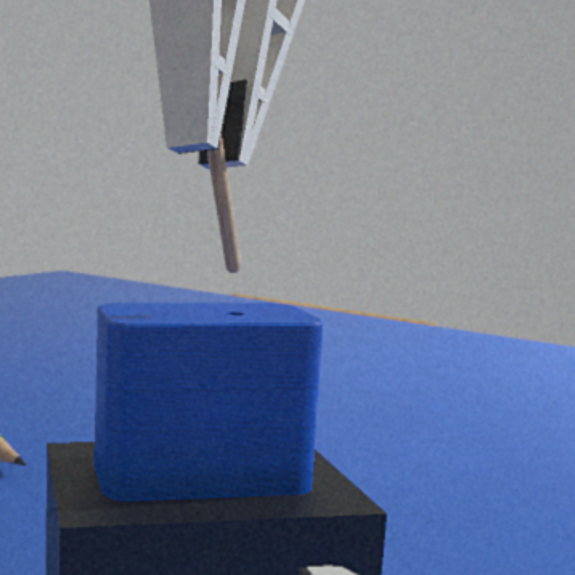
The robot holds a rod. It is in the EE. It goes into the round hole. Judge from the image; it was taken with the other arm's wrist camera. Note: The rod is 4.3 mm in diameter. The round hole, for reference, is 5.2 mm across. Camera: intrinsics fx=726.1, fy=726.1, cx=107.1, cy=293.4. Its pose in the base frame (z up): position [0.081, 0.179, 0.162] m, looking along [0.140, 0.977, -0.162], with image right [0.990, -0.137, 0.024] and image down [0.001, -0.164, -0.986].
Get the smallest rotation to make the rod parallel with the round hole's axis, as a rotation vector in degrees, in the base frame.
[-14, 16, 0]

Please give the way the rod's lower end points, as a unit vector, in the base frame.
[0.27, 0.23, -0.93]

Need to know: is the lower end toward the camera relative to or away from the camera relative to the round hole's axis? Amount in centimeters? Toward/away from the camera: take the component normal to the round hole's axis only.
Can't tell exactly from this view: probably between 0.9 cm toward and 0.2 cm away. I'd look again from closer, or from another side.

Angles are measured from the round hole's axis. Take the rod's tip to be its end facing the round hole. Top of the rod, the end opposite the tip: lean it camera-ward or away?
Away

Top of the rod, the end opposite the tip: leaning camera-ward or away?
Camera-ward

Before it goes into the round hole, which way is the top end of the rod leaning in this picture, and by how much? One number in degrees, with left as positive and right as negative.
11°

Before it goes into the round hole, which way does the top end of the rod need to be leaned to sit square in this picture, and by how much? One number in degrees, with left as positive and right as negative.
-11°
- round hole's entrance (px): x=235, y=313
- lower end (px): x=234, y=272
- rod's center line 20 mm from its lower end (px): x=223, y=205
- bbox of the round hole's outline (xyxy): [226, 311, 244, 315]
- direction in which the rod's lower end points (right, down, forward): [0.21, 0.88, 0.42]
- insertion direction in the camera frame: [-0.02, 0.99, 0.16]
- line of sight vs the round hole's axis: 80 deg
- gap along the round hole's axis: 1.2 cm
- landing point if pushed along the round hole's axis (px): x=232, y=315
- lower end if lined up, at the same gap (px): x=237, y=271
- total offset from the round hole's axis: 0.3 cm
